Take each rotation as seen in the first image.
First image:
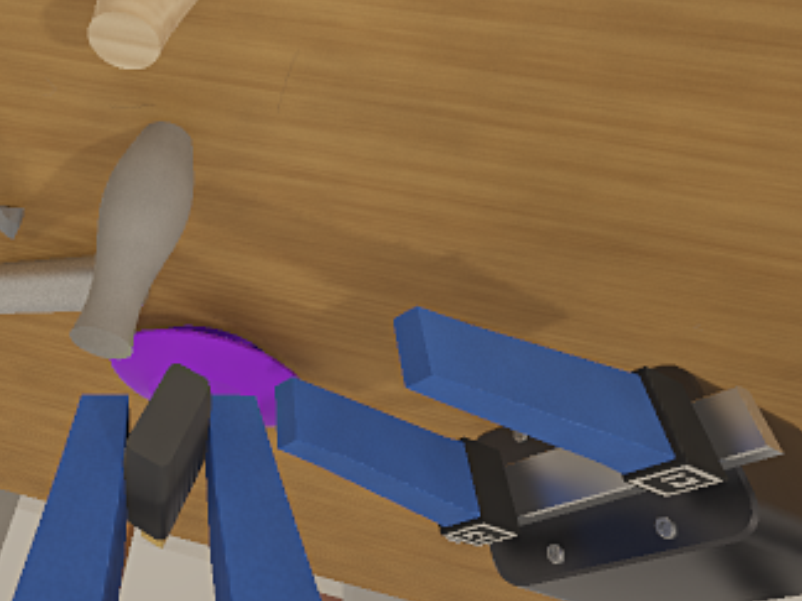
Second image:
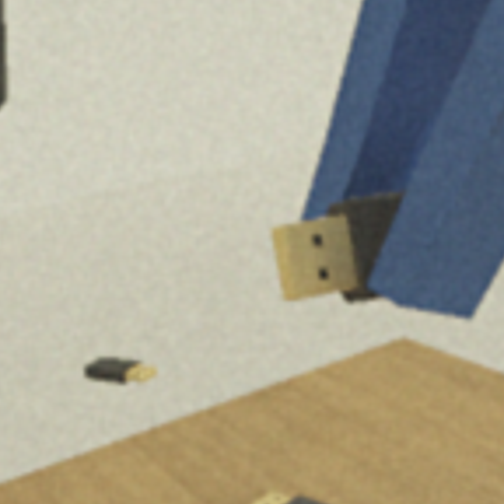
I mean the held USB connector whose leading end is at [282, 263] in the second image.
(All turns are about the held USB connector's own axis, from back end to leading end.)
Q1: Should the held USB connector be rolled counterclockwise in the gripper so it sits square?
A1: Yes
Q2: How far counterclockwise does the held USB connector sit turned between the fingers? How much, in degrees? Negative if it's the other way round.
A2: -28
